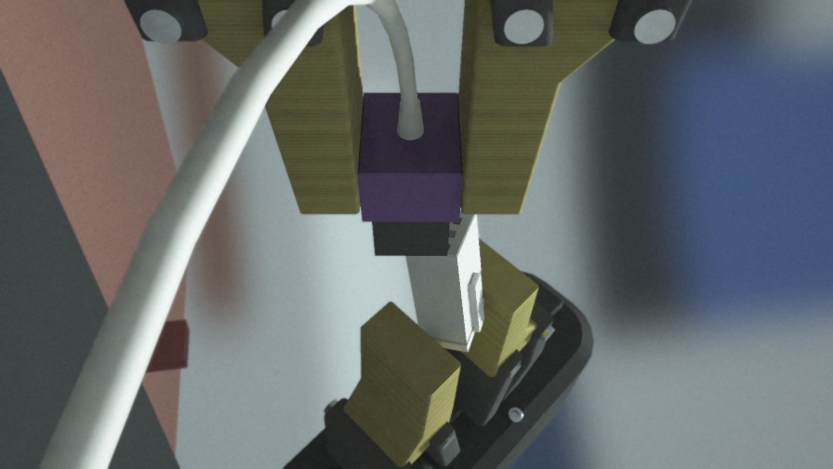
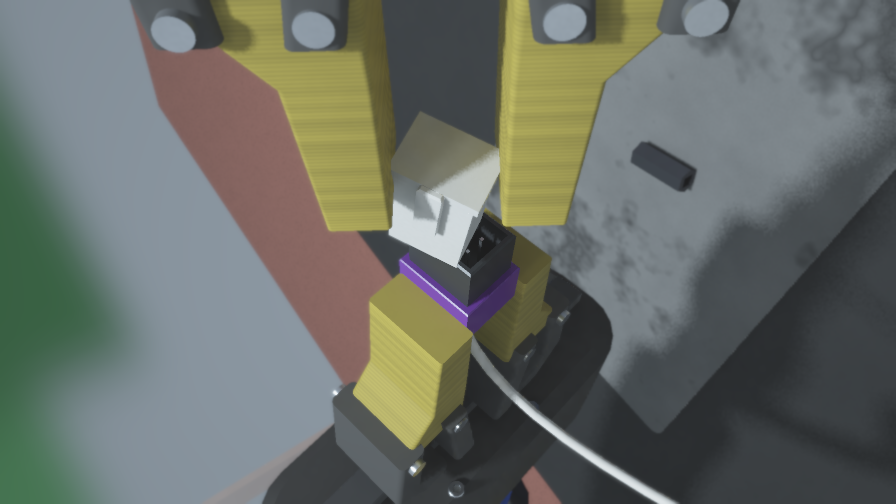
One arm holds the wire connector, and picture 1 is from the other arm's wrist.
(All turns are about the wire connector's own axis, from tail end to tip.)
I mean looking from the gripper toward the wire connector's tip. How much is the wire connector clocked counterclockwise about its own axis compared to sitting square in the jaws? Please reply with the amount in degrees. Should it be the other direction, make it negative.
-27
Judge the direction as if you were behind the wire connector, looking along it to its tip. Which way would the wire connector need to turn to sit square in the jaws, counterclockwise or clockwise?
counterclockwise
